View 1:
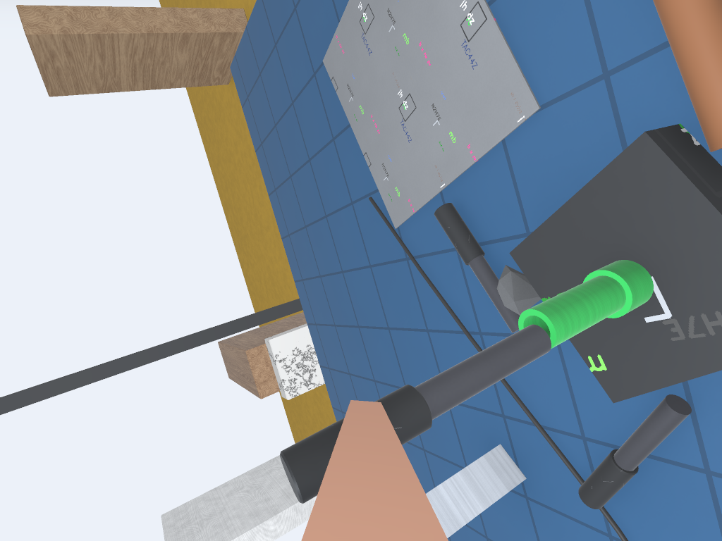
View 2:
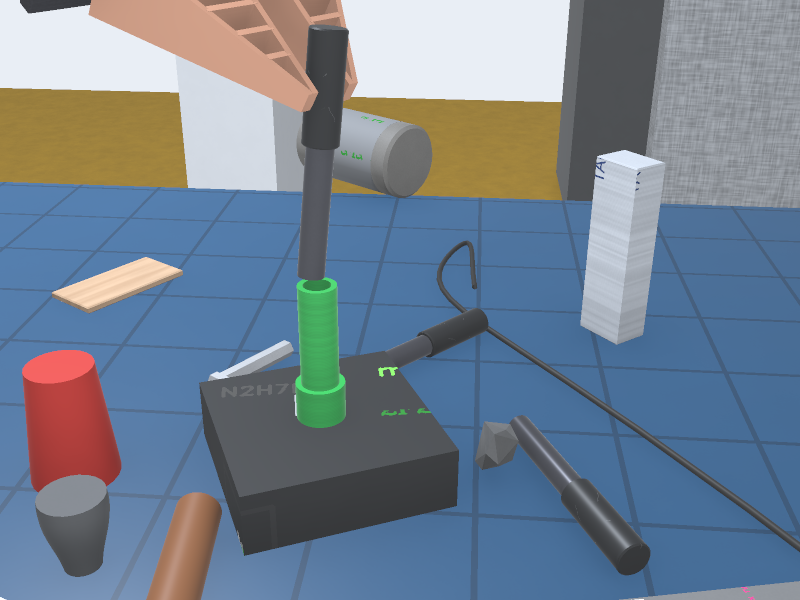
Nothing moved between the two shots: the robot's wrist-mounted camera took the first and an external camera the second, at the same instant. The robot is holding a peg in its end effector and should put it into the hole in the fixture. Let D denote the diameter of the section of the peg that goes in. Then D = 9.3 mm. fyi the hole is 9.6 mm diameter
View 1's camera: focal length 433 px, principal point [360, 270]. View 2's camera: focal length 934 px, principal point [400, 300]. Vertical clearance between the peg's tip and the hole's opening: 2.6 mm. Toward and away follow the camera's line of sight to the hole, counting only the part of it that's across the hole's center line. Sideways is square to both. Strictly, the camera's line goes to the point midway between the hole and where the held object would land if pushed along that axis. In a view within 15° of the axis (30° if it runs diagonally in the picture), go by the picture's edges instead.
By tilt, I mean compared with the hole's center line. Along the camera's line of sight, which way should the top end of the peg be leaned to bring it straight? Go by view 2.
Toward the camera
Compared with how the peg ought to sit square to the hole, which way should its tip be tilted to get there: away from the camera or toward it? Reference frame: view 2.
Away from the camera
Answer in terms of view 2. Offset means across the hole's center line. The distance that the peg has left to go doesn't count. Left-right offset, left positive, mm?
2 mm
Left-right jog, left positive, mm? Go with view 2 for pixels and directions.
-2 mm
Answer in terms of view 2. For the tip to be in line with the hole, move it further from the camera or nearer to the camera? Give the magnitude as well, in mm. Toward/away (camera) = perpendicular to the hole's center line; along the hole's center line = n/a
2 mm nearer
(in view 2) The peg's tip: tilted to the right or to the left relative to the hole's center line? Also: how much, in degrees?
6° left
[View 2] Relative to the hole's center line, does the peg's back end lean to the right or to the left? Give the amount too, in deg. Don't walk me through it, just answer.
6° right
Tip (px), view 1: [538, 338]
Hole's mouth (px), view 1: [536, 330]
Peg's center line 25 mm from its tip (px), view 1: [475, 374]
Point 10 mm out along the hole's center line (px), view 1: [514, 341]
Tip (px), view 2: [310, 275]
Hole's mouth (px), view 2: [316, 285]
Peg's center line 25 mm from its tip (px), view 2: [316, 203]
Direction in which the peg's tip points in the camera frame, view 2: [-0.10, 0.92, 0.38]
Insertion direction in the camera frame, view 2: [-0.01, 0.90, 0.43]
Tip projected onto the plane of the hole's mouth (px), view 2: [311, 282]
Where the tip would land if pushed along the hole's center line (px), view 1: [544, 335]
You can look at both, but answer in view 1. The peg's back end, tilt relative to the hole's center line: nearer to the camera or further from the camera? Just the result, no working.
Further
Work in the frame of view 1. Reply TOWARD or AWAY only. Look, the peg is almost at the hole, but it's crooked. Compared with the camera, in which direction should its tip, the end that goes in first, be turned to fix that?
AWAY
